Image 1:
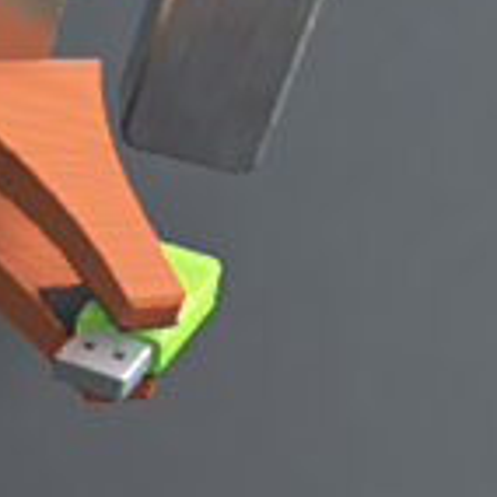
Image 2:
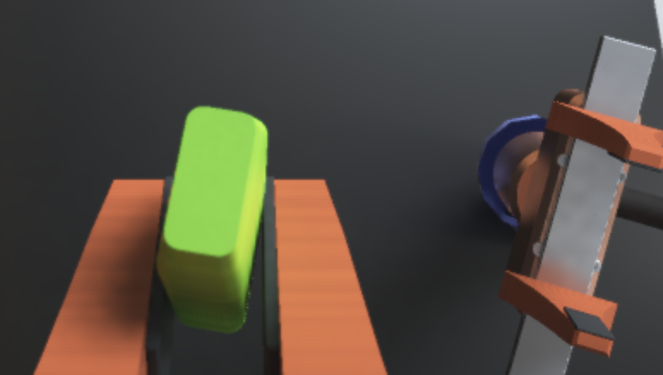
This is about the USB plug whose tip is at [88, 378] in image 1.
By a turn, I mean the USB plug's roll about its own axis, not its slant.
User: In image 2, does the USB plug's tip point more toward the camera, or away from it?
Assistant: away
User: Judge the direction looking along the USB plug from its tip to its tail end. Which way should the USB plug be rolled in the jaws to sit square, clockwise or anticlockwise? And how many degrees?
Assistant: 9.6 degrees clockwise
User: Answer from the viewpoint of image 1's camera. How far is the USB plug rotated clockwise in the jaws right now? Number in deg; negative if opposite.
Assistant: -9.6
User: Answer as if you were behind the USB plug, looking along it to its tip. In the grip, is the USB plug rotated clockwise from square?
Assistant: yes
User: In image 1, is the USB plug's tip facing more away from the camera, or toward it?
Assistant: toward
